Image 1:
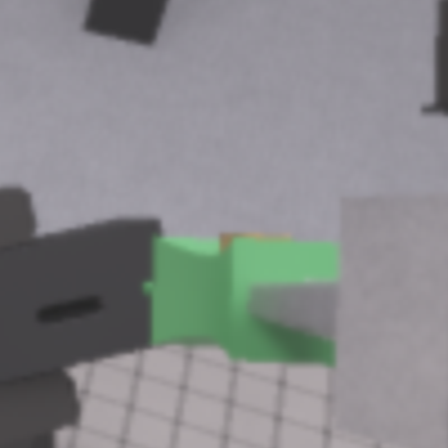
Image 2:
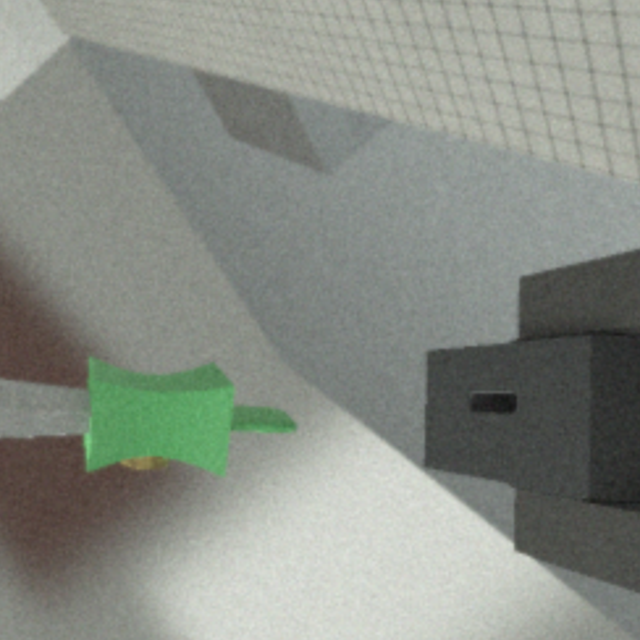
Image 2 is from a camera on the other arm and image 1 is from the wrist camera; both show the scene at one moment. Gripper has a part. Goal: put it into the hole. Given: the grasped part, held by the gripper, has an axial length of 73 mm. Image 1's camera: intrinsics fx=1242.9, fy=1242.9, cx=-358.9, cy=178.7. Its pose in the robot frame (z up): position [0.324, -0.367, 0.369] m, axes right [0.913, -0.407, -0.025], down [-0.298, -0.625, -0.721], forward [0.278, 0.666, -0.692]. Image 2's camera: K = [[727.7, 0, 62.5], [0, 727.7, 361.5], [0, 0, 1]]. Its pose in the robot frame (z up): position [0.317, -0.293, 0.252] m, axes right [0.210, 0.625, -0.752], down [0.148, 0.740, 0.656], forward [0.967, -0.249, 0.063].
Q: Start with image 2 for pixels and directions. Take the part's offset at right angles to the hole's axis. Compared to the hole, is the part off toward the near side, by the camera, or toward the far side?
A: Toward the far side, 5 mm.
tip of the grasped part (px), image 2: (289, 420)

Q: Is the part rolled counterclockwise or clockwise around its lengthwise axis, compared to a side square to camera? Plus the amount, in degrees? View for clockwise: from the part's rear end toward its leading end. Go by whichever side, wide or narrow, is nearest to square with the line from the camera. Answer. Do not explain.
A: 18° clockwise
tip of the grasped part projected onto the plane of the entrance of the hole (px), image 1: (96, 279)
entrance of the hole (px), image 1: (70, 311)
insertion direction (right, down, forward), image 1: [0.01, 0.03, 1.00]
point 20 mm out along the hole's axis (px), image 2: (360, 396)

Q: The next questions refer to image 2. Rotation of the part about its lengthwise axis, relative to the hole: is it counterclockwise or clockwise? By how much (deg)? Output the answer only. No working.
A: 16° clockwise

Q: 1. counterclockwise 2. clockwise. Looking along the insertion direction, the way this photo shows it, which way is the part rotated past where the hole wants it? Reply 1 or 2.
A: 2
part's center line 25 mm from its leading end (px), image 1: (267, 299)

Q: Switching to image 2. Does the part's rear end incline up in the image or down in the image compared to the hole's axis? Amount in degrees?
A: 0°
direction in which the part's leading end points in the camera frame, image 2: [1.00, 0.05, 0.02]
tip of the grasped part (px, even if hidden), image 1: (169, 289)
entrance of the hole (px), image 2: (491, 402)
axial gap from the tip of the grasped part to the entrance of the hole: 28 mm
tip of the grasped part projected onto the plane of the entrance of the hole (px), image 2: (468, 428)
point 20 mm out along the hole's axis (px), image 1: (116, 321)

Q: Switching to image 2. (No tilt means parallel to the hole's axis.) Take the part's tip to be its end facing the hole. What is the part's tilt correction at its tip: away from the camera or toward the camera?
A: The tip needs 2° away from the camera.

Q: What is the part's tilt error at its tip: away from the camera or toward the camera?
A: The tip is off by 2° toward the camera.
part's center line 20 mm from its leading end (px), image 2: (158, 414)

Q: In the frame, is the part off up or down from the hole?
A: down

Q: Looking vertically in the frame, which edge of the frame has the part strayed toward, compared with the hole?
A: The bottom edge
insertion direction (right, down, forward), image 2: [1.00, 0.05, 0.06]

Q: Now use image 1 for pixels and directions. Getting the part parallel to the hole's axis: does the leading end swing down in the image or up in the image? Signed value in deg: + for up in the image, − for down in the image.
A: 1

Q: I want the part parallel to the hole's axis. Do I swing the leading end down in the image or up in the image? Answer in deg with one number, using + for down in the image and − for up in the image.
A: -1

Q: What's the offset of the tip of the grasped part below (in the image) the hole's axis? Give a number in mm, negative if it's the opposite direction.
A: -6

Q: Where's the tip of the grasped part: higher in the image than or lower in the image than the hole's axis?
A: higher
